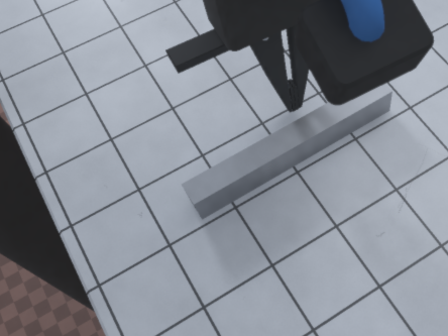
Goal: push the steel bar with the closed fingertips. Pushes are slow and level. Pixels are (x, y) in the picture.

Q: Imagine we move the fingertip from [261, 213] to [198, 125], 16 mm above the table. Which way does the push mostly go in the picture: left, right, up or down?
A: up

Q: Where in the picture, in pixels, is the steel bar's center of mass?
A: [292, 144]

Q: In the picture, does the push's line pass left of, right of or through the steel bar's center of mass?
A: Left of it

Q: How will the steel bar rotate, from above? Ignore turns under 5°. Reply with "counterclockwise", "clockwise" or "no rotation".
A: clockwise
